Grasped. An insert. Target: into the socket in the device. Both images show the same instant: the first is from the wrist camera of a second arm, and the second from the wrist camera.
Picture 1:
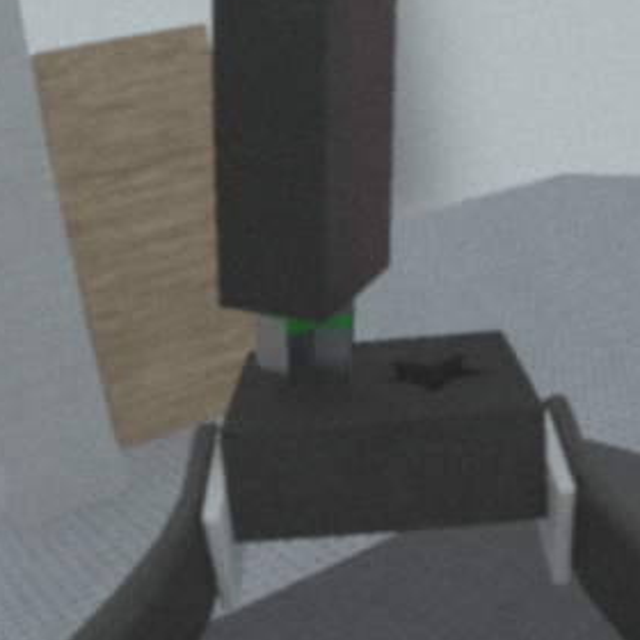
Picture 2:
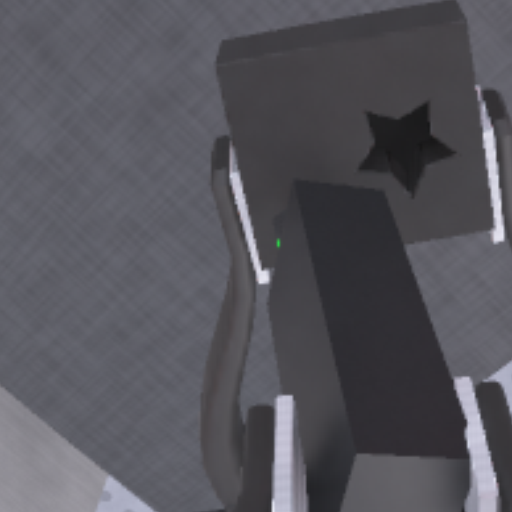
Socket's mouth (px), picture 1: (429, 371)
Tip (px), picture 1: (309, 368)
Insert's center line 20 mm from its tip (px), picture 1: (308, 225)
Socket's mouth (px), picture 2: (404, 148)
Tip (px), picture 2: (314, 210)
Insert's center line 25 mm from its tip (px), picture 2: (335, 294)
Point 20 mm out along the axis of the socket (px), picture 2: (414, 193)
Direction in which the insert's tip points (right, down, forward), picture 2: [-0.19, -0.55, 0.81]
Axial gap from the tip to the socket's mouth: 4 mm
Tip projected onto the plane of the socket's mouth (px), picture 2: (314, 201)
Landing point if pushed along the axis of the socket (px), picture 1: (312, 395)
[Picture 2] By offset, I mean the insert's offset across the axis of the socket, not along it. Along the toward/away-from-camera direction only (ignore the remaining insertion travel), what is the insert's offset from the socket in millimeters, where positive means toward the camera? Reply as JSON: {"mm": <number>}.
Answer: {"mm": -8}
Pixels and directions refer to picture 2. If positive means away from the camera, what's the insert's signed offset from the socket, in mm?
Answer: +8 mm
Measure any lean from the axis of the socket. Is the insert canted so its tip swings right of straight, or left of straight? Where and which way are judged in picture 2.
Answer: Left
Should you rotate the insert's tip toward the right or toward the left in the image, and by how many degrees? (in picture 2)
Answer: Toward the right, 6°
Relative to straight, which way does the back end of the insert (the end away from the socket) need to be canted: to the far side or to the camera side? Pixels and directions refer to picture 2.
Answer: Camera side
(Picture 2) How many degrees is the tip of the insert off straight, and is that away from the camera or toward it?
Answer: 8°, toward the camera
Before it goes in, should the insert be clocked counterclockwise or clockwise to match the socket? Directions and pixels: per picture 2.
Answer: counterclockwise
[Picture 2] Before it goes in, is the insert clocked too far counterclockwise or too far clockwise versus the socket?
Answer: clockwise
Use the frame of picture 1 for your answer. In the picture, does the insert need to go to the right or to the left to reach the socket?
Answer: It needs to go to the right.
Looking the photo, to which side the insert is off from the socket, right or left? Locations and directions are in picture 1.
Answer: Left
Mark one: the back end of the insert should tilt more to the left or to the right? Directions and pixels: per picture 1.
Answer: left
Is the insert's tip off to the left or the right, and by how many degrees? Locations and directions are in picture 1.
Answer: The left, 5°
